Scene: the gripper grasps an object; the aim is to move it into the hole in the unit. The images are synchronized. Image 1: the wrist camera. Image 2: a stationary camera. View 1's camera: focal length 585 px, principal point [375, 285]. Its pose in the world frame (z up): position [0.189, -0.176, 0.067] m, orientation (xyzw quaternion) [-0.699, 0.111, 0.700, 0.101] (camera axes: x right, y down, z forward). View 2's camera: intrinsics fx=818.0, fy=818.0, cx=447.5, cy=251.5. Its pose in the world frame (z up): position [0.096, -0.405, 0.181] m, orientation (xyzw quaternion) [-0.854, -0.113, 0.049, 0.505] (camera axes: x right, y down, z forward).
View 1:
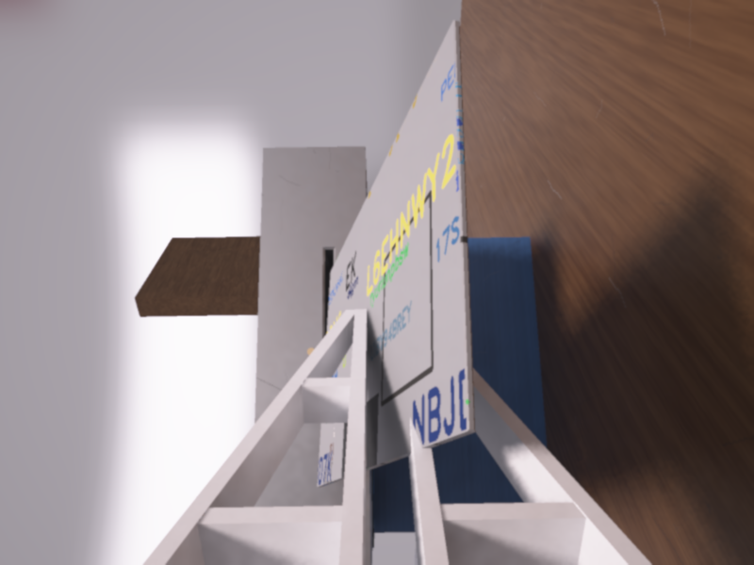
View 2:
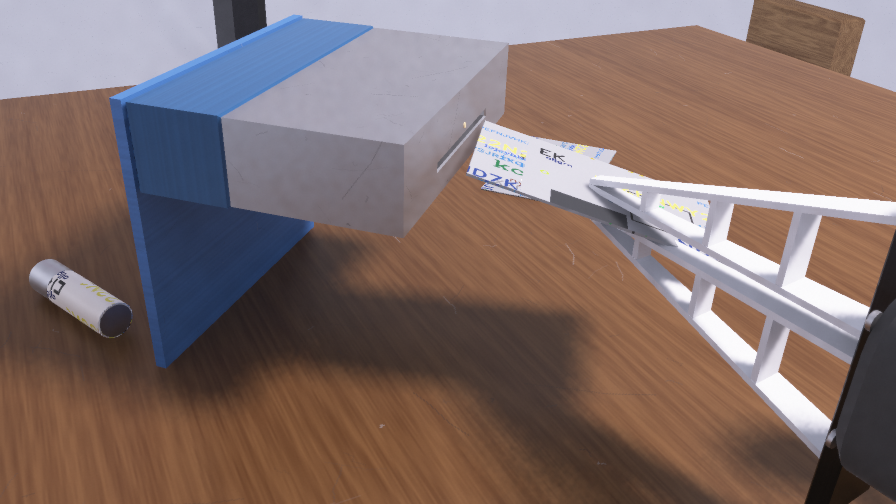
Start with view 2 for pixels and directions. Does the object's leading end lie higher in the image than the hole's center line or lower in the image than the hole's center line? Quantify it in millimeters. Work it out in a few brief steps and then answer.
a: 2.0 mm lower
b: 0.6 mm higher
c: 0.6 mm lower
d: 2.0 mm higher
Tip at [475, 145], hole at [463, 137]
Gap along the axis ≈ 6.1 mm
Pushed straight in, it lands at [458, 142]
Its miss has a component of 5.9 px down in the image
Scale that way ≈ 2.98 px/mm
Offset = 5.9 / 2.98 = 2.0 mm
Final answer: a

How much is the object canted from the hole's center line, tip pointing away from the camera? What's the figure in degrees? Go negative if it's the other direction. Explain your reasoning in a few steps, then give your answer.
If it were straight, the object would be seen about 76° from end-on
It's seen about 90° from end-on
Its tail end leans 90 - 76 = 14° away from the camera, so its tip points towards the camera
Final answer: -14

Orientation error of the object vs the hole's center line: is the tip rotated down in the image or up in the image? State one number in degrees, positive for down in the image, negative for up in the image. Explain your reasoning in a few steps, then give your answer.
Tip at [475, 145]
50 mm back along its center line: [616, 194]
If it were straight, that would be at [626, 167]
The difference has a component of 28.9 px down in the image
At about 3.08 px/mm, that's 28.9 / 3.08 = 9.4 mm
Its tail end leans asin(9.4 / 50) = 11° that way, so its tip points up in the image
Final answer: -11

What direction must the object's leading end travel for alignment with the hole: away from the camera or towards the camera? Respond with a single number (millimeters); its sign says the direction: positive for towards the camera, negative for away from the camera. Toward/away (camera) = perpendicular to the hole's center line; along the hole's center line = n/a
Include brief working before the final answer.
Tip at [475, 145], hole at [463, 137]
Gap along the axis ≈ 6.1 mm
Pushed straight in, it lands at [458, 142]
Its miss has a component of 4.2 px towards the camera
Scale that way ≈ 0.77 px/mm
Offset = 4.2 / 0.77 = 5.5 mm
Final answer: -5.5

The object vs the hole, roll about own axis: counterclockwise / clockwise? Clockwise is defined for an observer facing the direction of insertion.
Clockwise

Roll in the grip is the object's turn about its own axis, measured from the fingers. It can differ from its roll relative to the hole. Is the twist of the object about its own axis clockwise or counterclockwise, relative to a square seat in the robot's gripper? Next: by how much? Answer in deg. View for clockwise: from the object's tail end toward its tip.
Clockwise, 2°

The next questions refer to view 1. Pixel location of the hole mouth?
[328, 351]

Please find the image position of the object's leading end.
[326, 371]

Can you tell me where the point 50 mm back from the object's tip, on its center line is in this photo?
[380, 301]

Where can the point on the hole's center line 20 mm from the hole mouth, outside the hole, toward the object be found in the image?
[321, 340]

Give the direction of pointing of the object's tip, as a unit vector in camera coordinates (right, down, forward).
[-0.26, 0.37, 0.89]

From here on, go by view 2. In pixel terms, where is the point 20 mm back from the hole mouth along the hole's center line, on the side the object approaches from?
[520, 146]

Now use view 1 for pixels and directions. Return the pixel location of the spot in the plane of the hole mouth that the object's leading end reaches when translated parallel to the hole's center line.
[328, 373]

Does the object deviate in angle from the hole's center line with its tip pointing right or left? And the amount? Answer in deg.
Left, 15°

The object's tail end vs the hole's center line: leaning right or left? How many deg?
Right, 15°
